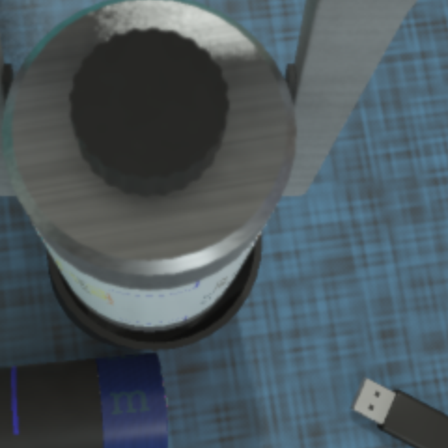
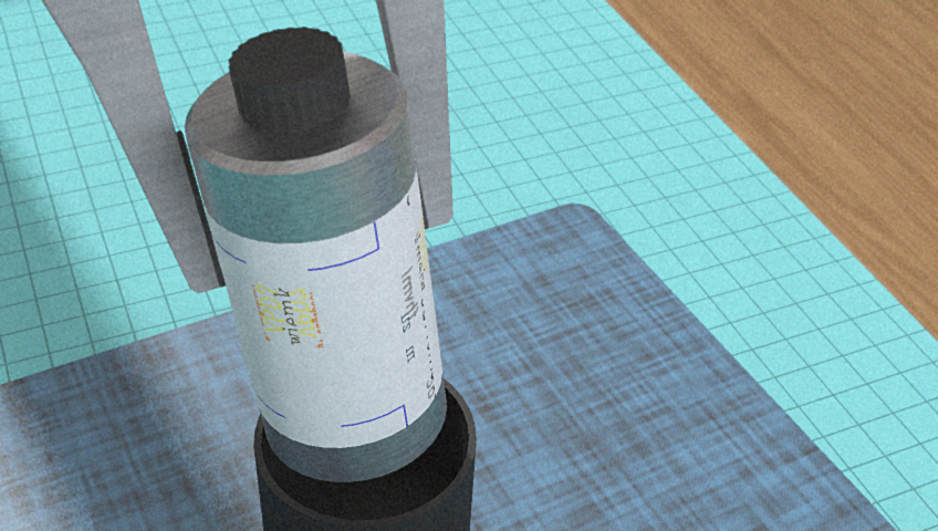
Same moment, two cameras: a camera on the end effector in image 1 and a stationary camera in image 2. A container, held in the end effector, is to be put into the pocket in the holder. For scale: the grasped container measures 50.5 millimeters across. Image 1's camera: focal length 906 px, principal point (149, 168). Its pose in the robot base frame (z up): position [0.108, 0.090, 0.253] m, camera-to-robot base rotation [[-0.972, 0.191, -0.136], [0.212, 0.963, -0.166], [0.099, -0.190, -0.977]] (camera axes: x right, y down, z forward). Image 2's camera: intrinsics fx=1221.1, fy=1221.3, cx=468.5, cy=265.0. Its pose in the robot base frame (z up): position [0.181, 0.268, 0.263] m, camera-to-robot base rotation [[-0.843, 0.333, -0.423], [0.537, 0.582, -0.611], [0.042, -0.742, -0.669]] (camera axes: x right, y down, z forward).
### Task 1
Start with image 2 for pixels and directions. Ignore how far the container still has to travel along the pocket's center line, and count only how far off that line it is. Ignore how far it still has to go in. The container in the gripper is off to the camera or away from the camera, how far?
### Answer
To the camera, 2.2 mm.
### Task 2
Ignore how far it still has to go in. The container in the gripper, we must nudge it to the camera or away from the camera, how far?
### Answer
Away from the camera, 2.2 mm.
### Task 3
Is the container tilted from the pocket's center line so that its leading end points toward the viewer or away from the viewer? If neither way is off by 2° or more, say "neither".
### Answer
Toward
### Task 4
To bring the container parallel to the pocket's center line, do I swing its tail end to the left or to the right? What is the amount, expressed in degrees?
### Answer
Right, 7°
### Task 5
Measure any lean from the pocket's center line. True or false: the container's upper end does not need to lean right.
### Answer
false
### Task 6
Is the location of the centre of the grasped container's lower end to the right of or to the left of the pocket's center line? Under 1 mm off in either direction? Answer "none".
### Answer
Left
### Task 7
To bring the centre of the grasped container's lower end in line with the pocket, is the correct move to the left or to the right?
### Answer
Right
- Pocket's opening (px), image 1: (155, 239)
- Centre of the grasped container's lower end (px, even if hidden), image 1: (149, 240)
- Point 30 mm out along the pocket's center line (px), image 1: (167, 226)
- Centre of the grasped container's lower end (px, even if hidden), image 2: (356, 416)
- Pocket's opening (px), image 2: (365, 434)
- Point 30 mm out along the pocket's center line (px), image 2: (364, 362)
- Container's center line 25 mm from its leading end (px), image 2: (344, 351)
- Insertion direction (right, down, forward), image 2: [-0.04, 0.74, 0.67]
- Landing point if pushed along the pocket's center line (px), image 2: (357, 441)
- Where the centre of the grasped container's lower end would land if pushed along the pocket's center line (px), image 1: (145, 244)
